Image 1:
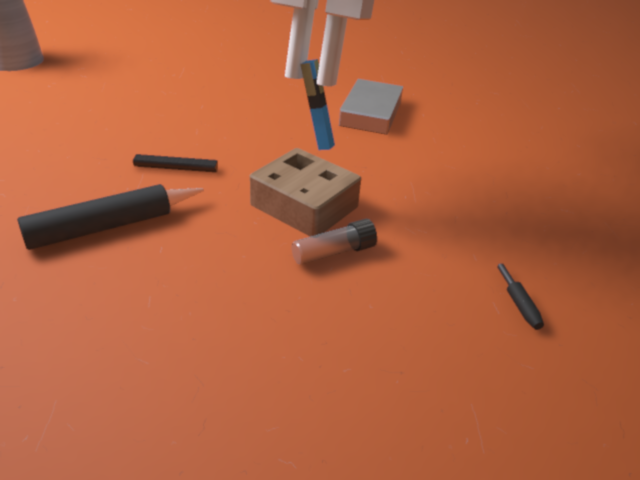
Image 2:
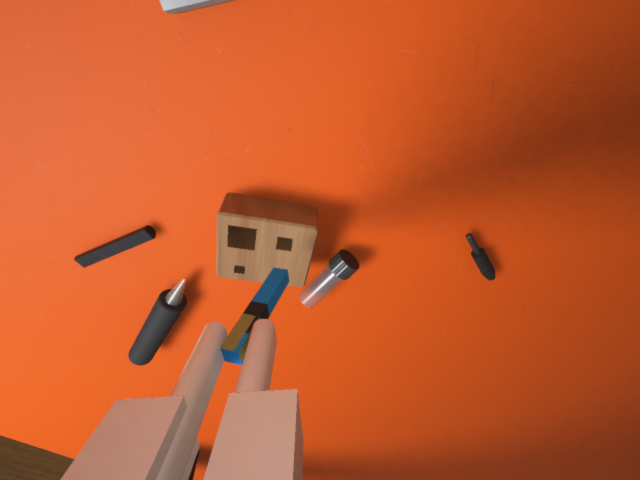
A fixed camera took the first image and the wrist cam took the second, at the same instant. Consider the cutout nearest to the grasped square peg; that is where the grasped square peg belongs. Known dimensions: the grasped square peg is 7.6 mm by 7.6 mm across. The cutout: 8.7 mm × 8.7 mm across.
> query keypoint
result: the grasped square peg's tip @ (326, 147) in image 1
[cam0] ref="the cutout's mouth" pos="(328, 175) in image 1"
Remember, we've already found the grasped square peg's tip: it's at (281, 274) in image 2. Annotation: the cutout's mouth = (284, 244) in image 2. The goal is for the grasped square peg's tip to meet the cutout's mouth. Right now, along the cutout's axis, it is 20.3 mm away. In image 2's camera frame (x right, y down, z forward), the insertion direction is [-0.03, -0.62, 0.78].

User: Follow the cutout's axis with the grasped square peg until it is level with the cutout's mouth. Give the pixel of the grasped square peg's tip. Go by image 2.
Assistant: (283, 248)
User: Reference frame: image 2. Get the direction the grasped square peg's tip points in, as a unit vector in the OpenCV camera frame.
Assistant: [0.29, -0.54, 0.79]
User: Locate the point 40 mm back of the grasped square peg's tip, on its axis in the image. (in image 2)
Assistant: (243, 336)
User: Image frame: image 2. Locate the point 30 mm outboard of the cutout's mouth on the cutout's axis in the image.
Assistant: (281, 283)
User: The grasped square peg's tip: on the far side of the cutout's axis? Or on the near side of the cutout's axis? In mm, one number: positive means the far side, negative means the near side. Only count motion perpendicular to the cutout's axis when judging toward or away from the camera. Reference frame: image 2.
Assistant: 3.3
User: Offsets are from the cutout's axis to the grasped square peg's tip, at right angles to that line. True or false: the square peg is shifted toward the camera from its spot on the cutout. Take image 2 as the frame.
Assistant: False
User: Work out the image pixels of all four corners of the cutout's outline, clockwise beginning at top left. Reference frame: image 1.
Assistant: (318, 175), (326, 169), (338, 174), (329, 180)
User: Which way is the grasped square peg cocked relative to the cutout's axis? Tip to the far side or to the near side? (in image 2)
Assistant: Far side
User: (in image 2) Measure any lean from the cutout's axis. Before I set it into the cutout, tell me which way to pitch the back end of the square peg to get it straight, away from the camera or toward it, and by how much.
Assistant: Away from the camera by 2°
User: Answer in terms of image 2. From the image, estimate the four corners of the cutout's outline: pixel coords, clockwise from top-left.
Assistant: (277, 236), (294, 239), (291, 251), (275, 249)
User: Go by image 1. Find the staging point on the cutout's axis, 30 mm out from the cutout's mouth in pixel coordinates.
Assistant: (331, 130)
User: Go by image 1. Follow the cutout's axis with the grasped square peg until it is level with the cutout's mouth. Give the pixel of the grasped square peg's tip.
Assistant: (324, 177)
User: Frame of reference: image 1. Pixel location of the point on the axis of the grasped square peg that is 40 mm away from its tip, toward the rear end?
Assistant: (312, 79)
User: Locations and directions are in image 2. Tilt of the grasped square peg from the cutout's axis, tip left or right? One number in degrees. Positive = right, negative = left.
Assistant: 19
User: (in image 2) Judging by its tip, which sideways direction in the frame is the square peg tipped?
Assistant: Right
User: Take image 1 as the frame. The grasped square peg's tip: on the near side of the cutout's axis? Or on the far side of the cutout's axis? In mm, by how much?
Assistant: Near side, 2.6 mm
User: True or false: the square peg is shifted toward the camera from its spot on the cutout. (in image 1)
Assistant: True
